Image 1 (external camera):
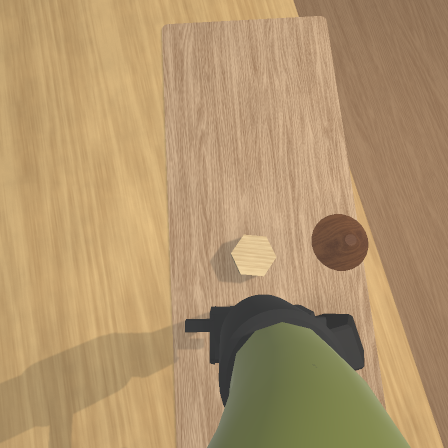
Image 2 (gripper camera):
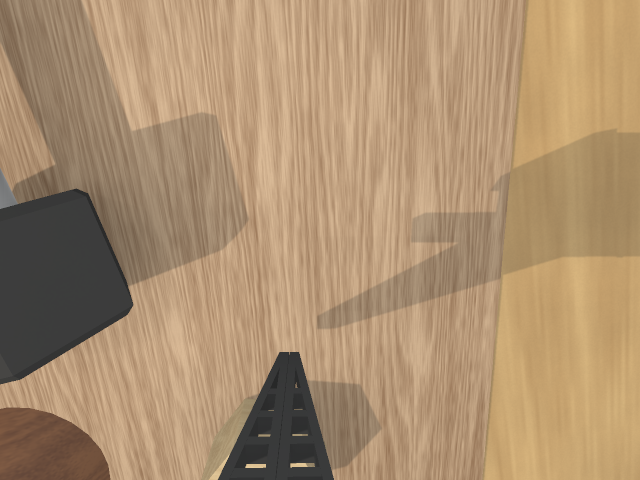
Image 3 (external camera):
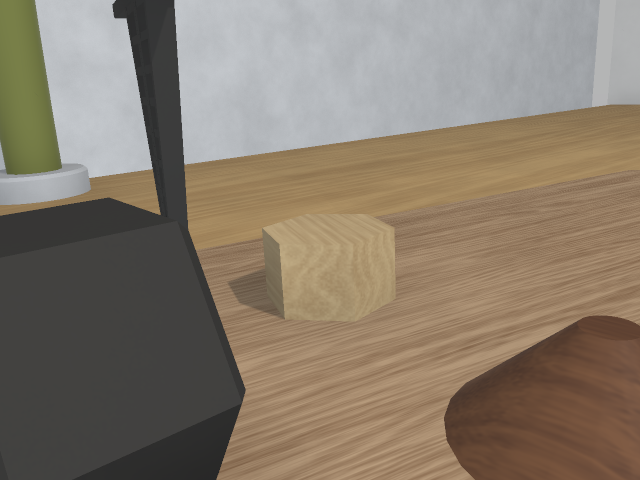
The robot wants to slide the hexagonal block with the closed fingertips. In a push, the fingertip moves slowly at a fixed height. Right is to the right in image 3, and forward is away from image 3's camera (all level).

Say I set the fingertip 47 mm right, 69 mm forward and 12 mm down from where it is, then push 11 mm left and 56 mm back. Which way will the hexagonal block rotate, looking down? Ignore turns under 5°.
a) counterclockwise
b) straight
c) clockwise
a
